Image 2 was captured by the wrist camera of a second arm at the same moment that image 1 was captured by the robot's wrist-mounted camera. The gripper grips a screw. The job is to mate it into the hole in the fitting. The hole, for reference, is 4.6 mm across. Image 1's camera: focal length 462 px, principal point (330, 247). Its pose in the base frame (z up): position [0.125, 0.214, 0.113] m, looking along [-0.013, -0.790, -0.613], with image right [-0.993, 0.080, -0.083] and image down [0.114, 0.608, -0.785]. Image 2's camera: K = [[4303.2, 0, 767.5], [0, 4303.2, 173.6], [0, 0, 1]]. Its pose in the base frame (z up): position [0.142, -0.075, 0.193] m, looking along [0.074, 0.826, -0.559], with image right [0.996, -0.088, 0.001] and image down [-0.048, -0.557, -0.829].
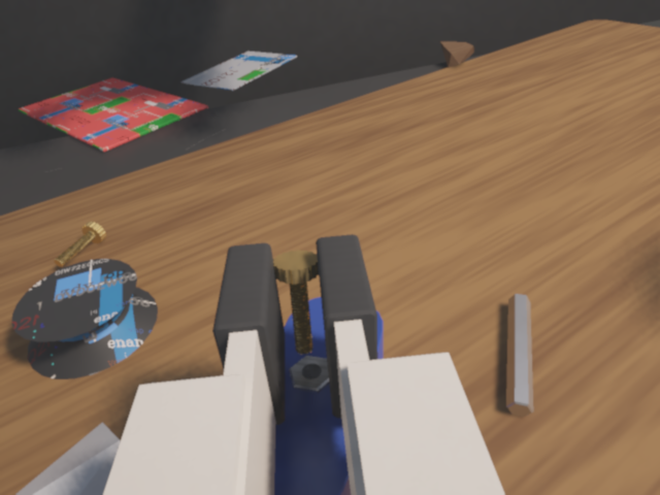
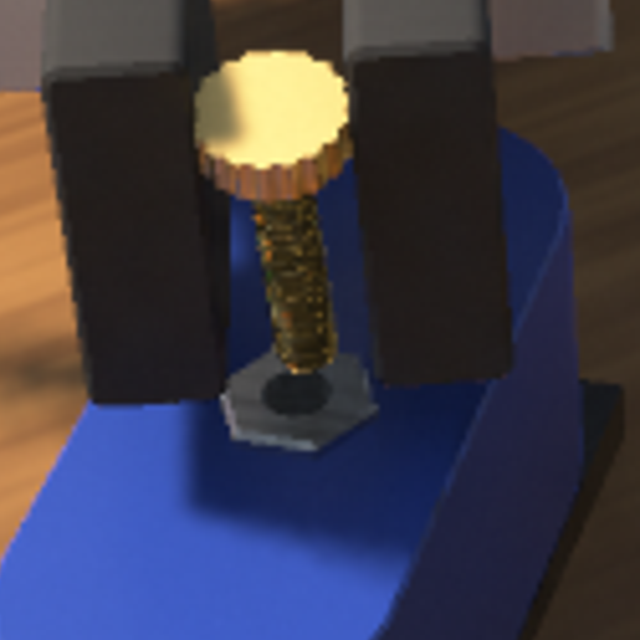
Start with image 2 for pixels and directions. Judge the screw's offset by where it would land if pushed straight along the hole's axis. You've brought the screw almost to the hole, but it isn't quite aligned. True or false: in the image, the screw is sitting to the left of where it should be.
False
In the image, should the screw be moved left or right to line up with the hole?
Left
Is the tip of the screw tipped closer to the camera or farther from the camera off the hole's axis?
farther
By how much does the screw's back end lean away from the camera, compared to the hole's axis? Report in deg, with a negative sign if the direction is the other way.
-9
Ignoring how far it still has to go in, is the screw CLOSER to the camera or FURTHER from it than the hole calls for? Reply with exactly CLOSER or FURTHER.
CLOSER
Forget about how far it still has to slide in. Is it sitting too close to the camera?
Yes
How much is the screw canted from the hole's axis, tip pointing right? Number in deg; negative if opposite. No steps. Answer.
+2
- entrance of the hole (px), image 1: (311, 371)
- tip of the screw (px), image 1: (304, 349)
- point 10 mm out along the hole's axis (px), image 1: (307, 339)
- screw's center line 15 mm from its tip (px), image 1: (298, 291)
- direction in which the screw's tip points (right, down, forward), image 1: [0.06, 0.91, 0.41]
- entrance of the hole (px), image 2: (297, 392)
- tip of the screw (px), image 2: (307, 349)
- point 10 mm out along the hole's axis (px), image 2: (283, 272)
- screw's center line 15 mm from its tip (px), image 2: (282, 191)
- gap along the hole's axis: 5.2 mm
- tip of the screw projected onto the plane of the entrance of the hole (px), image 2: (313, 411)
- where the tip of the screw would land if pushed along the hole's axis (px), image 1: (306, 365)
